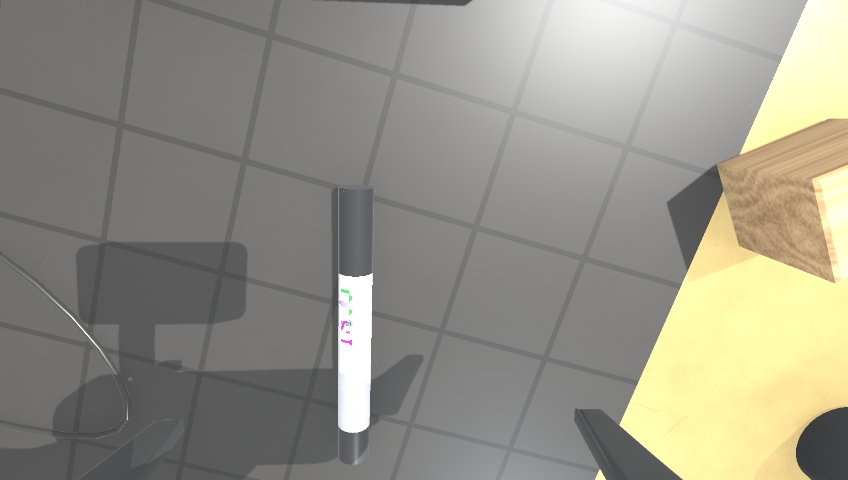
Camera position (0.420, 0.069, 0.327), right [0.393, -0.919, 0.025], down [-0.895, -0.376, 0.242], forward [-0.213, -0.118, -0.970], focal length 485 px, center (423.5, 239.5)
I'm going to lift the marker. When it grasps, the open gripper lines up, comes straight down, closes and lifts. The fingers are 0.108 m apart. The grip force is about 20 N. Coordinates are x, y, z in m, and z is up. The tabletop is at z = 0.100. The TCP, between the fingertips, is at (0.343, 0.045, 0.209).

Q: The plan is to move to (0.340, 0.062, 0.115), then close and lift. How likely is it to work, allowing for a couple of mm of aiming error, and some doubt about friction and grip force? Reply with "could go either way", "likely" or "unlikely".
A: unlikely
